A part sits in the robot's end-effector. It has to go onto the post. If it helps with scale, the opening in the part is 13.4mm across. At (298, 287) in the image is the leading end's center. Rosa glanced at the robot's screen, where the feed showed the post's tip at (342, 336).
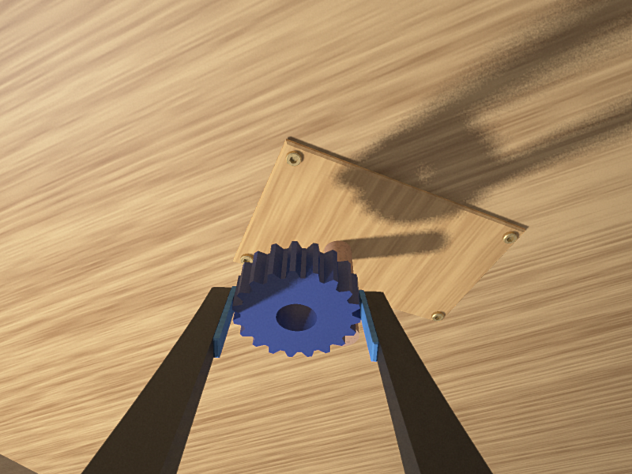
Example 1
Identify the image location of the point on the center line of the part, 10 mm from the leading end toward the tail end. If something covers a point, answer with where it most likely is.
(296, 308)

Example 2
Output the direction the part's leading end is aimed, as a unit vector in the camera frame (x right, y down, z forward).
[0.01, -0.64, 0.77]

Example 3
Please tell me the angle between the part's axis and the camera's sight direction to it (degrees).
46 degrees

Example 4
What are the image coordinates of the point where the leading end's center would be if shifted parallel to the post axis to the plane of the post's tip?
(298, 283)

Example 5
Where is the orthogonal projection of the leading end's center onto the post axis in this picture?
(342, 339)

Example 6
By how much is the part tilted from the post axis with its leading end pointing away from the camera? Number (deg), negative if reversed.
1

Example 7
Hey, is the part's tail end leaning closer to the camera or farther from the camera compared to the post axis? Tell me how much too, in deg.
closer, 1 degree

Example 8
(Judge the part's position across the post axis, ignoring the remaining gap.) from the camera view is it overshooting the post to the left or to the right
to the left

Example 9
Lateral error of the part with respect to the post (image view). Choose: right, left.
Left

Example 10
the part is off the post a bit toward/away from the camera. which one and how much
toward, 30.1 mm
